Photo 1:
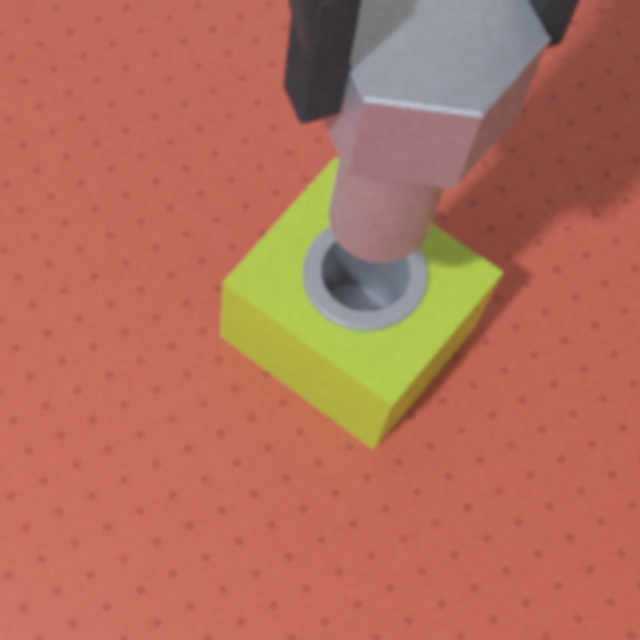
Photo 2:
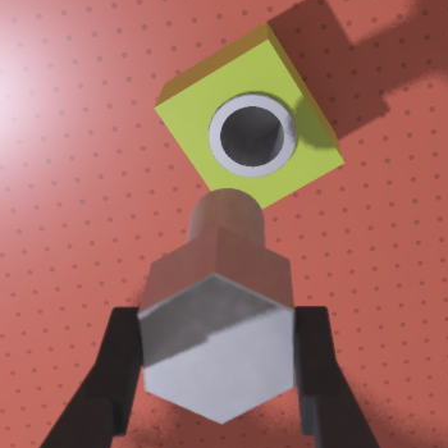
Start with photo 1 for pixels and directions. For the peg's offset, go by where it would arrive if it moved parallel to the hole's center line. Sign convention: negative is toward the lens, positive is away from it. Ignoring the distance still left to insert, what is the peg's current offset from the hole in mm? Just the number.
-11.4

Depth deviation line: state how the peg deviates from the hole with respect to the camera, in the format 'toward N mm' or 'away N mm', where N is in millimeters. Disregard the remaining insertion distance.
toward 11.4 mm
